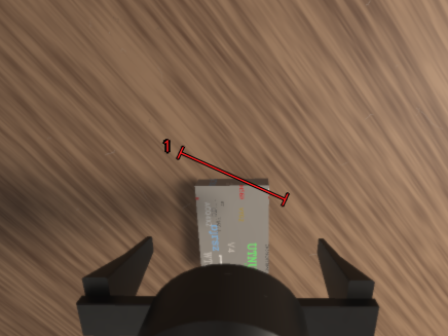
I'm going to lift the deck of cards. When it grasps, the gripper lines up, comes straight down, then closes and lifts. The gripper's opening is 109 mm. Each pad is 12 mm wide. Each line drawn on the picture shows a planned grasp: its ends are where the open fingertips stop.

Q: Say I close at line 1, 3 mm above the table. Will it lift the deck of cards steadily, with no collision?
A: No
